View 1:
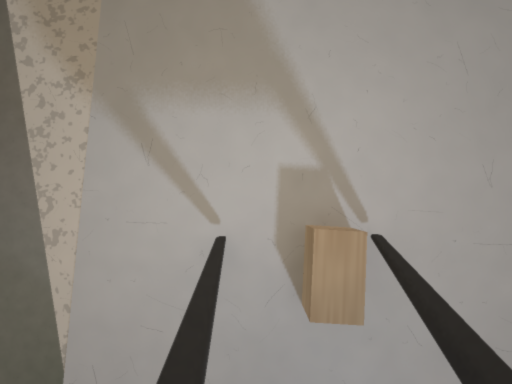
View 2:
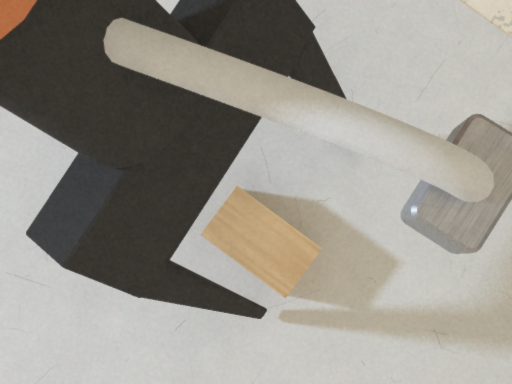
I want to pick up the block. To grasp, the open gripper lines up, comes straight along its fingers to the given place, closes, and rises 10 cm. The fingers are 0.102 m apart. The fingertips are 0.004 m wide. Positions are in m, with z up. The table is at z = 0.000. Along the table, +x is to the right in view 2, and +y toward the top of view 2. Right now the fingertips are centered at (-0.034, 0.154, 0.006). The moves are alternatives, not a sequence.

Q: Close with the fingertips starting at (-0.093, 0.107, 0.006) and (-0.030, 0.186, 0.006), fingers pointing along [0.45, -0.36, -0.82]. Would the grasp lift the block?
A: Yes

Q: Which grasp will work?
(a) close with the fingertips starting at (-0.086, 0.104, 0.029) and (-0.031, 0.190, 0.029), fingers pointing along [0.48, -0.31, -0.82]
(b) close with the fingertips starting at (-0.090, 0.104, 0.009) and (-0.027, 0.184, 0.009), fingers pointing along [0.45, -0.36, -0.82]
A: (b)

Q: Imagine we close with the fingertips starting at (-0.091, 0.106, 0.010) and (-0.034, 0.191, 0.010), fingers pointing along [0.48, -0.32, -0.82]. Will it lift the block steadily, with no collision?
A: Yes

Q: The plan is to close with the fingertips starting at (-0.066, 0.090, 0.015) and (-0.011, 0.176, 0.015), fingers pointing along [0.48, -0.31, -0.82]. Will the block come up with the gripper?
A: Yes

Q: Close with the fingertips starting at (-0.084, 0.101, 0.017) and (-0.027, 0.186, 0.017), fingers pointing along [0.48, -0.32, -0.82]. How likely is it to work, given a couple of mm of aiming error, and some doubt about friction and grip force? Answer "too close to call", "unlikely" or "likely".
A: likely

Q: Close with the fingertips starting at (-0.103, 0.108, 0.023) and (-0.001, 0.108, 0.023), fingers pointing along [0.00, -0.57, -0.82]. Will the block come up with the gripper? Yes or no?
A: No
